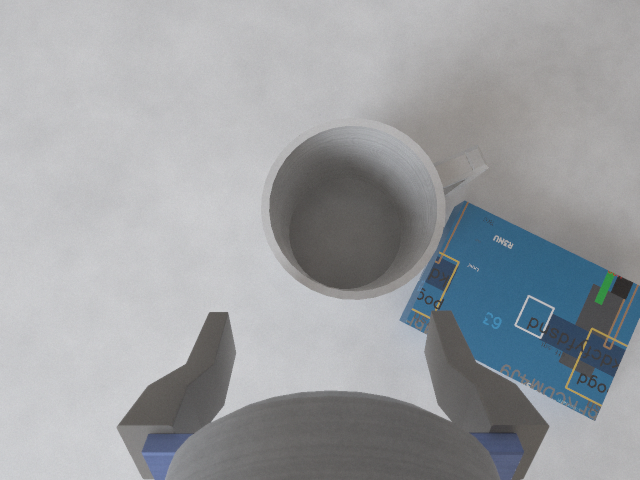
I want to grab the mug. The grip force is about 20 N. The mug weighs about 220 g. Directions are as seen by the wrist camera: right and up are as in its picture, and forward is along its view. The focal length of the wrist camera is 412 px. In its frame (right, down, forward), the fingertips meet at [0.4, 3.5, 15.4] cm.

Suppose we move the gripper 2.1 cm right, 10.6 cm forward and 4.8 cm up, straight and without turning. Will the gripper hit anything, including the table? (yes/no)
yes

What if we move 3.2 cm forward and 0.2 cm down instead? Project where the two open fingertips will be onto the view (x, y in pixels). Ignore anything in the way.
[247, 322] and [408, 321]

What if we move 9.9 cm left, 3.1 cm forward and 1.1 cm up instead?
[28, 293] and [189, 292]

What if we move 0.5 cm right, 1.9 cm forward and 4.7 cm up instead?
[254, 211] and [428, 209]

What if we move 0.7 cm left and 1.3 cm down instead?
[213, 368] and [408, 367]

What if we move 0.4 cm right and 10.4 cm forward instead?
[273, 295] and [389, 294]

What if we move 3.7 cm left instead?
[134, 333] and [328, 332]

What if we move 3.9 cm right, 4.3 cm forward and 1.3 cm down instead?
[331, 340] and [485, 339]
